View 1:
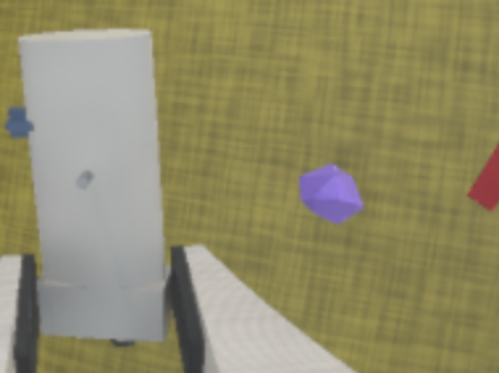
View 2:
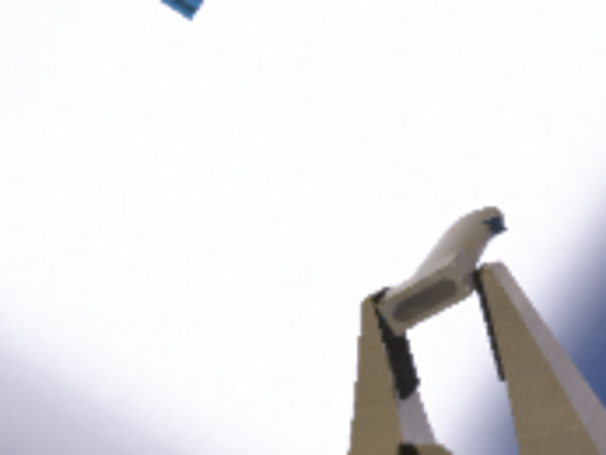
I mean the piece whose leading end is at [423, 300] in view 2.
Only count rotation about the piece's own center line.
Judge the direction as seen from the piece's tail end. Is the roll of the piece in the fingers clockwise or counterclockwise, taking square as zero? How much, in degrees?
15° clockwise

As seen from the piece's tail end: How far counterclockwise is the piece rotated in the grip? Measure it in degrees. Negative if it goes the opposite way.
-15
